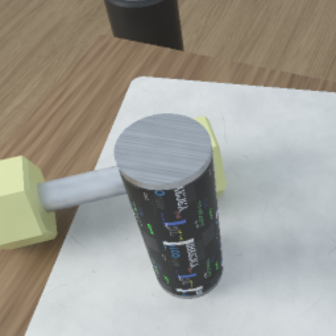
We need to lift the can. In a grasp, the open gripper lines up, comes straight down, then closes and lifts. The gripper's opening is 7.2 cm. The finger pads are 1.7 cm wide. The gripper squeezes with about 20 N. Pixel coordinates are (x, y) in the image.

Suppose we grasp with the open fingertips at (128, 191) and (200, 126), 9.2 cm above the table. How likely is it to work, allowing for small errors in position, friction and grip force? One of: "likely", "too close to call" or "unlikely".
unlikely
